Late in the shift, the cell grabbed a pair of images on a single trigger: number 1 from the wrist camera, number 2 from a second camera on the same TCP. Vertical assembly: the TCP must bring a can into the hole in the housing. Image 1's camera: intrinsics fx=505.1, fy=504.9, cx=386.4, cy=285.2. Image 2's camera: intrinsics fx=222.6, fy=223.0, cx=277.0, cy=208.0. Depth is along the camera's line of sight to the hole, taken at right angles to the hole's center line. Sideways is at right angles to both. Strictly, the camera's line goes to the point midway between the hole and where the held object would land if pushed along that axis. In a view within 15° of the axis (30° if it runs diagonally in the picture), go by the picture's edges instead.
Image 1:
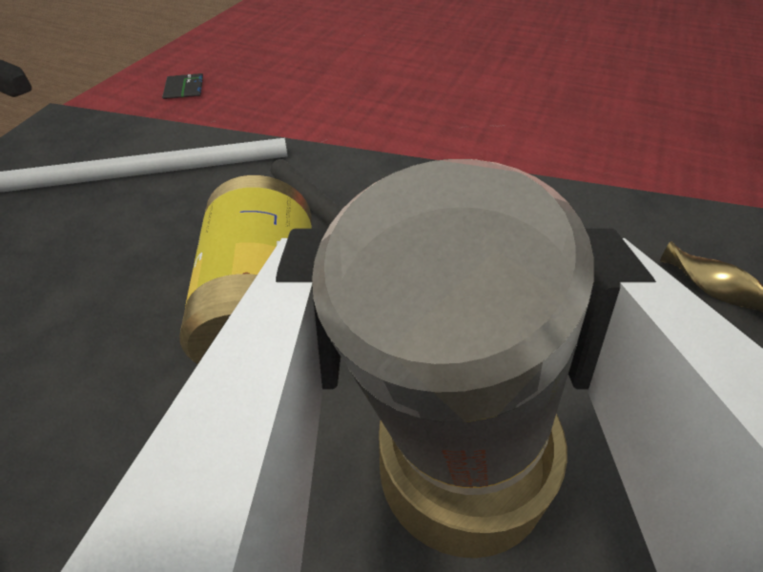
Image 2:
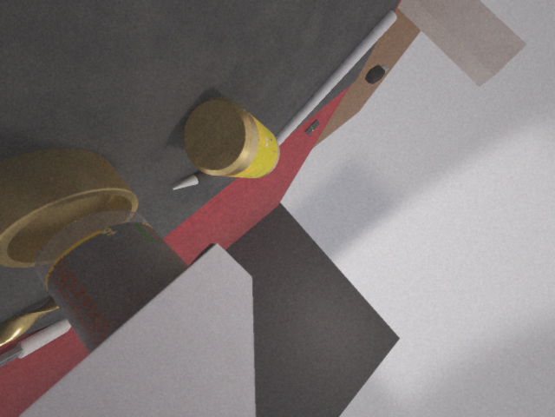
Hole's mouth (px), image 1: x=472, y=433
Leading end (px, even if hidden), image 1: x=469, y=415
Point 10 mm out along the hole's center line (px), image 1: x=478, y=409
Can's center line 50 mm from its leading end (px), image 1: x=448, y=279
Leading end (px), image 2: x=96, y=242
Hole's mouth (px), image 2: x=80, y=228
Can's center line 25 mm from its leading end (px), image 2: x=140, y=296
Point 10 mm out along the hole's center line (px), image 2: x=98, y=251
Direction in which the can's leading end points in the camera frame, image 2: [-0.75, -0.61, 0.27]
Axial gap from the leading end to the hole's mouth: 7 mm
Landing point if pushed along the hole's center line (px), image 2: x=83, y=225
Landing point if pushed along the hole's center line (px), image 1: x=465, y=431
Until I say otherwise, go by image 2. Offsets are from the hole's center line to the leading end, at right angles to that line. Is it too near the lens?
Yes
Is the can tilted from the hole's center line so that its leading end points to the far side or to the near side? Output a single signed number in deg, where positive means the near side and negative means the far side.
-14.5
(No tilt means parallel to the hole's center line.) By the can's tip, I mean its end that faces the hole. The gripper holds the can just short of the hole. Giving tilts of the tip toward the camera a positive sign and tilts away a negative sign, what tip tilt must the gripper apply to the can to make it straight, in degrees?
+14.5°
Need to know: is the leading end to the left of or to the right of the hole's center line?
Right
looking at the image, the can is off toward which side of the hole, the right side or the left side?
the right side
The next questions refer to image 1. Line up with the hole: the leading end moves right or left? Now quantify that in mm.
Right, 1 mm
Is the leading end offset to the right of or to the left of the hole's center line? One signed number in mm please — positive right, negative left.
-1
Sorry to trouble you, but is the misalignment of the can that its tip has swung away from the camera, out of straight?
Yes
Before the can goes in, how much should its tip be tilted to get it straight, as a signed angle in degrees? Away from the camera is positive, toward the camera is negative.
-12.9°
